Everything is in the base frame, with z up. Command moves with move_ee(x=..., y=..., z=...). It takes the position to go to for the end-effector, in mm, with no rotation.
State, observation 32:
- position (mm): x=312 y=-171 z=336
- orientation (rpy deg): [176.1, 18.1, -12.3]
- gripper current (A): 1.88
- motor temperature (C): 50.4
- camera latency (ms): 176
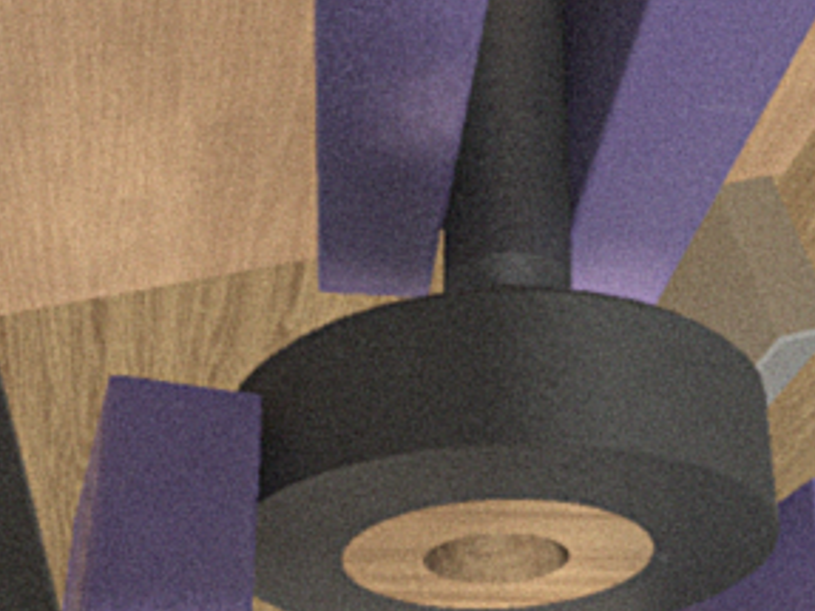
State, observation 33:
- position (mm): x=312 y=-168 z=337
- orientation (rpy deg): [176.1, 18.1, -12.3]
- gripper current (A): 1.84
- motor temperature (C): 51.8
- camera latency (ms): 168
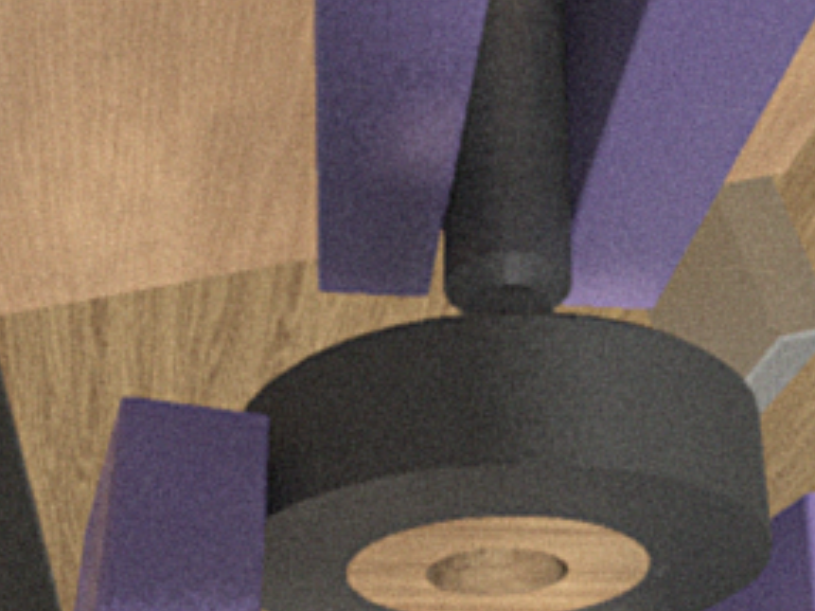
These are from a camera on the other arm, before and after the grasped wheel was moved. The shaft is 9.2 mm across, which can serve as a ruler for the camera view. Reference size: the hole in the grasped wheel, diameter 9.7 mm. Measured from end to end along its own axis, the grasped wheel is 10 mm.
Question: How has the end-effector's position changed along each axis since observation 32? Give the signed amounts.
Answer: x=0 y=3 z=1
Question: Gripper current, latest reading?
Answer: 1.84 A
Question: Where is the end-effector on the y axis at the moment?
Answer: -168 mm
